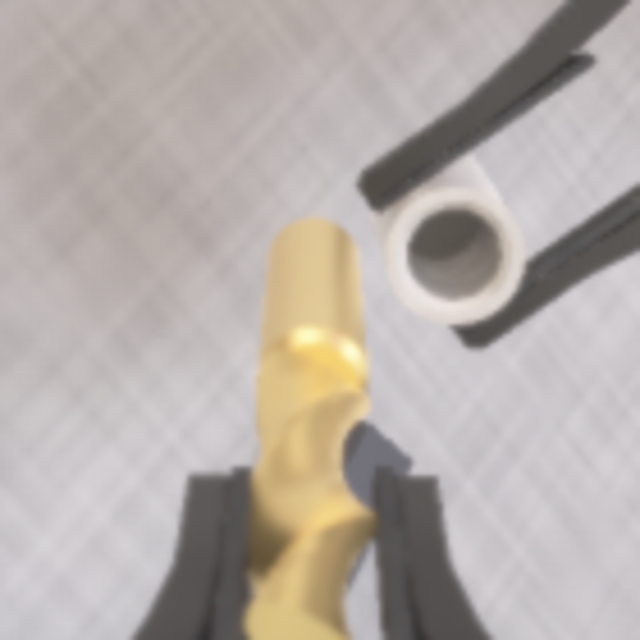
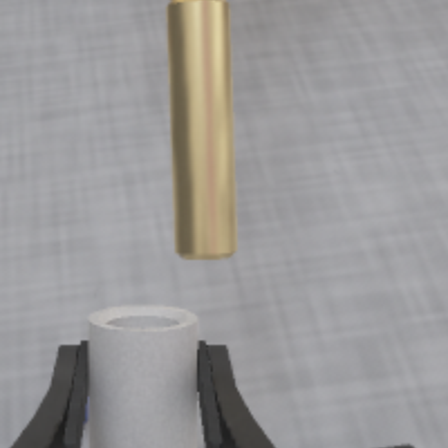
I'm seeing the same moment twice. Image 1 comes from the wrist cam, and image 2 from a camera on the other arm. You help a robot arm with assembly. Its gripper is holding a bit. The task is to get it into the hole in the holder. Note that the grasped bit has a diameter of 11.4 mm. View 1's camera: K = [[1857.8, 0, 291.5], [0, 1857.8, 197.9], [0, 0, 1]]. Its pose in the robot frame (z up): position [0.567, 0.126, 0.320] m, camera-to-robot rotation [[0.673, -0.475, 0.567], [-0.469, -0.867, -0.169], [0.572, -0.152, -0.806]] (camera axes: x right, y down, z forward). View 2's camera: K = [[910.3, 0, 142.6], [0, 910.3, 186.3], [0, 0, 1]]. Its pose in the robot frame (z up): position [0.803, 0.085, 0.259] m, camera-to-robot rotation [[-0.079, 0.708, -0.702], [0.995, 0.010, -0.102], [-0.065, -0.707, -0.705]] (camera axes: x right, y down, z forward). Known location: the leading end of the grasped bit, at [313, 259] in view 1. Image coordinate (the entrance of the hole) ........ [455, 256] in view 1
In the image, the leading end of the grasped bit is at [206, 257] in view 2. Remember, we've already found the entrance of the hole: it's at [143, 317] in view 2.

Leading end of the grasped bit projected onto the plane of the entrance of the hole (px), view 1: [311, 246]
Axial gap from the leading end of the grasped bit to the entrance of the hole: 8 mm
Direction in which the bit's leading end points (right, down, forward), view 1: [0.01, -0.24, 0.97]
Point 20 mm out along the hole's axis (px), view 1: [471, 293]
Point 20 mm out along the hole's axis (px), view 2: [143, 196]

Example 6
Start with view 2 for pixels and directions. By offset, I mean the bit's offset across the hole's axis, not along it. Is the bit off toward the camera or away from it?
away

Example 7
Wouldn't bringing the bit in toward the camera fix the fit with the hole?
Yes
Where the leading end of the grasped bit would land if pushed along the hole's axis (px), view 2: [206, 298]

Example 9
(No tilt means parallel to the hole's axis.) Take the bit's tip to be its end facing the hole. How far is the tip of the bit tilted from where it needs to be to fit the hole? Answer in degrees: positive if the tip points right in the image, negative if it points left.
+2°

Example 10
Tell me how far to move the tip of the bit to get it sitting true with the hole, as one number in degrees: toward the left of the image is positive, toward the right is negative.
2°

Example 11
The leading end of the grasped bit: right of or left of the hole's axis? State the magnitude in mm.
Right, 11 mm

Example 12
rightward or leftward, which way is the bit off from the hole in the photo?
rightward
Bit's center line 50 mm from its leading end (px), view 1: [312, 400]

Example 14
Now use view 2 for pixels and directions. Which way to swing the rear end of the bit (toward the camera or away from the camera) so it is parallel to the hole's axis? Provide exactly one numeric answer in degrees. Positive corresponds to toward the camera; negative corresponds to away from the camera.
3

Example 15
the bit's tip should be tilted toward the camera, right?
no

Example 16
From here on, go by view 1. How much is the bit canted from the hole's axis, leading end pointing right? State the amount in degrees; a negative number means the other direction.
1

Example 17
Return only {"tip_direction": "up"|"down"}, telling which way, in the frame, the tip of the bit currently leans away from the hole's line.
{"tip_direction": "up"}
